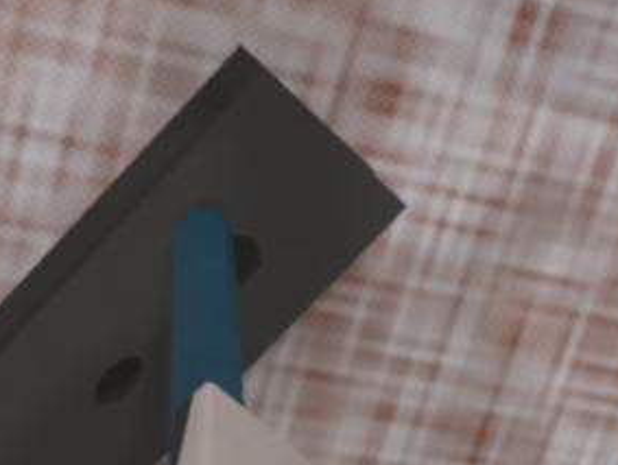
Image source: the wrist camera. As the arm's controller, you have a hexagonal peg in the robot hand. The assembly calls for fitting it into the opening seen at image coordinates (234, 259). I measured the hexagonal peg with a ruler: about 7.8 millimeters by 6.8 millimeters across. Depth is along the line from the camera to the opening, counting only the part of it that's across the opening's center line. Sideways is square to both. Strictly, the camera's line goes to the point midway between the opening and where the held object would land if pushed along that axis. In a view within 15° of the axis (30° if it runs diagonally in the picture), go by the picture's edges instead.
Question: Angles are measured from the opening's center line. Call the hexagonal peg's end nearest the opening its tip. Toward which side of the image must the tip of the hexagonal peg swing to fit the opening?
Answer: Left
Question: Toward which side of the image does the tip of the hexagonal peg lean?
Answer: Right
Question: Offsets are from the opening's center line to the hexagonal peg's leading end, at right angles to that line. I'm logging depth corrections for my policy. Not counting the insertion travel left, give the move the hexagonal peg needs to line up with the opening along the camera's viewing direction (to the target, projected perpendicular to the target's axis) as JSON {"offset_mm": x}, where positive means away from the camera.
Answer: {"offset_mm": 8.2}
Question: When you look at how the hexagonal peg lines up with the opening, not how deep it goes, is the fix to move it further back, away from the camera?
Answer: Yes
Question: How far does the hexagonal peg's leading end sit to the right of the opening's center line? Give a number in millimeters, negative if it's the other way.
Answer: -2.2
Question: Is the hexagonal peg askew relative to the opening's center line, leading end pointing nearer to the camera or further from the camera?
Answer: Nearer
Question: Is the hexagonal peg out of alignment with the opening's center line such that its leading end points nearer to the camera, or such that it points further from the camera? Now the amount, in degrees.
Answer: Nearer, 2 degrees
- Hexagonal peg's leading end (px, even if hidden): [203, 231]
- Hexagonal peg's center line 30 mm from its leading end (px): [206, 342]
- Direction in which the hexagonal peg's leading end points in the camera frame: [-0.05, -0.45, 0.89]
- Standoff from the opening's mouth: 7.0 mm
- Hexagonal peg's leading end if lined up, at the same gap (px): [242, 277]
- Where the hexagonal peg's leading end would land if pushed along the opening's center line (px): [196, 215]
